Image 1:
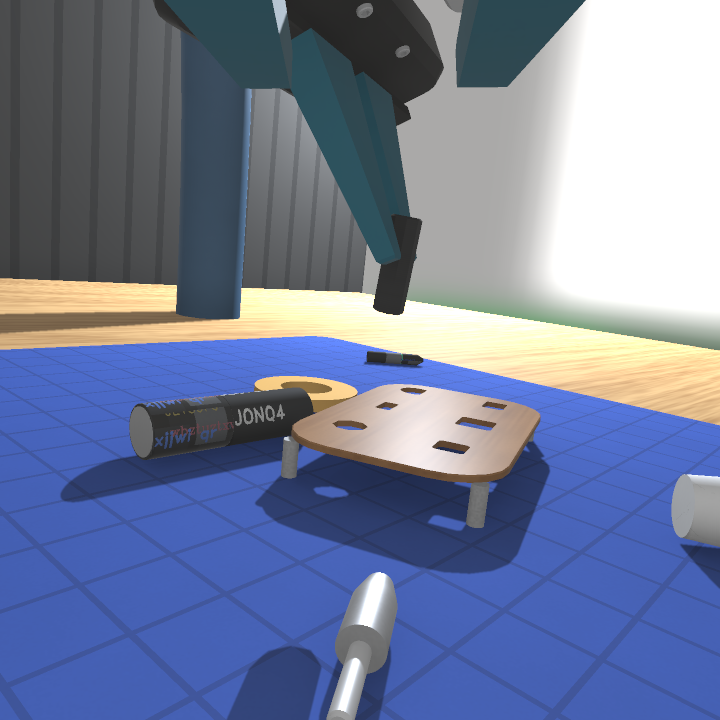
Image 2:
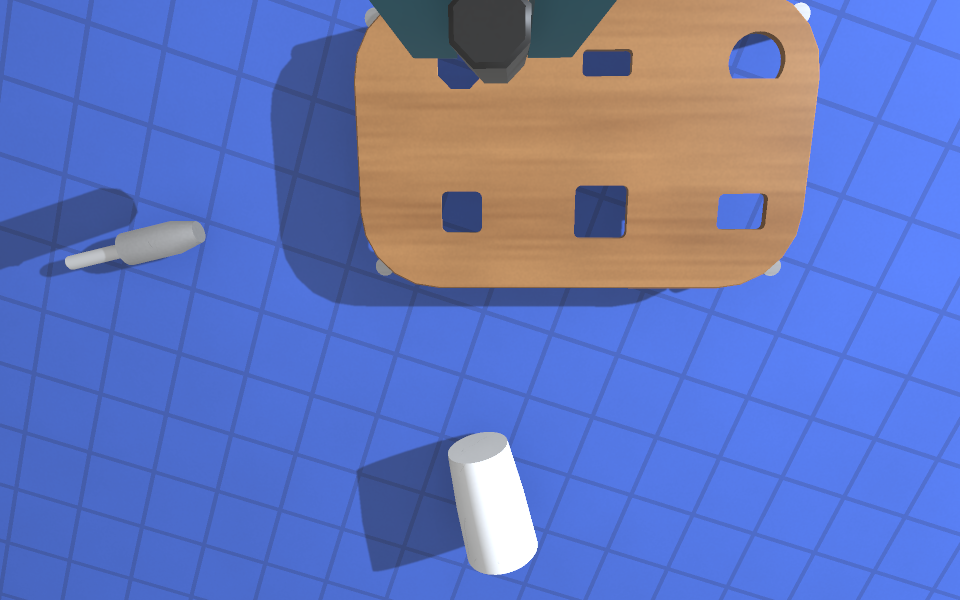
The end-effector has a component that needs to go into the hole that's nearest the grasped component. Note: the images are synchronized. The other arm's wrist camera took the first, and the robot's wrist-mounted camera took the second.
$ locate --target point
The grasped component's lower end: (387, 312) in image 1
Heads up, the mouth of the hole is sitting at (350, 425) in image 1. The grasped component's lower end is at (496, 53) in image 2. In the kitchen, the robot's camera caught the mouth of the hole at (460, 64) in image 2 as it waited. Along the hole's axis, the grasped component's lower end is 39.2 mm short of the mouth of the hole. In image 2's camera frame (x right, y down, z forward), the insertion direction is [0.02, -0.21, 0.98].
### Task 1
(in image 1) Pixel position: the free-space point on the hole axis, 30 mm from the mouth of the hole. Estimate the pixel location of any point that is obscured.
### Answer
(358, 338)
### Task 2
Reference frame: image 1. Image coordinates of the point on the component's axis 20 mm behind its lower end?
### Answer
(399, 253)
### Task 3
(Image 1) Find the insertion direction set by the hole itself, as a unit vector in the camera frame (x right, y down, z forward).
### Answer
[-0.10, 0.98, 0.17]
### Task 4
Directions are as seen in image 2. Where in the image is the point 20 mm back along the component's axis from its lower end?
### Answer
(492, 37)
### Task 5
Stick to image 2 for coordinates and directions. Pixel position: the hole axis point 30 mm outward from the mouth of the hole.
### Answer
(450, 30)
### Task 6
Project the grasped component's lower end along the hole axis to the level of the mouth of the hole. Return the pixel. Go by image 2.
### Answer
(495, 90)
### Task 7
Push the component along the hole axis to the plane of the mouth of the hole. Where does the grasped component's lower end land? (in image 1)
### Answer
(375, 423)
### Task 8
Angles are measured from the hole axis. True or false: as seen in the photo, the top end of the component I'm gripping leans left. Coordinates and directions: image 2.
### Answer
True
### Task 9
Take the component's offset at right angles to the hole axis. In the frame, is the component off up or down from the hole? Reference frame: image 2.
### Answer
down
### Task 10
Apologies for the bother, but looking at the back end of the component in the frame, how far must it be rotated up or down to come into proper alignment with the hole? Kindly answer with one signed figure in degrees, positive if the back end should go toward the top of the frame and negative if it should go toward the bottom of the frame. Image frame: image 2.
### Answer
+6°
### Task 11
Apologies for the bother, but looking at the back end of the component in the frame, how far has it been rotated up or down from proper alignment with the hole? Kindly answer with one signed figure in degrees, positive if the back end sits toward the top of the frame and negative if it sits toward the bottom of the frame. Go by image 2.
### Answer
-6°
